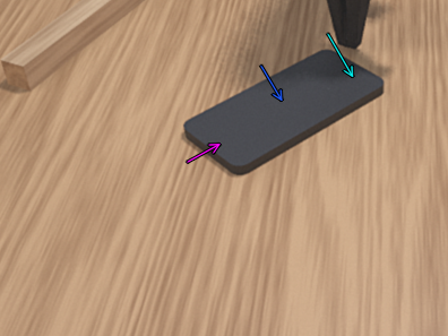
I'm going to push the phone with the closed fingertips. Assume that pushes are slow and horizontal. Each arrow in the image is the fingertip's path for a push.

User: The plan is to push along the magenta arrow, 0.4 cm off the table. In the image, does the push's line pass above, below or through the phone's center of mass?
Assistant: Through it

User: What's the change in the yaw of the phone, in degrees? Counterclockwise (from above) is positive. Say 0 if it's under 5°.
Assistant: 0
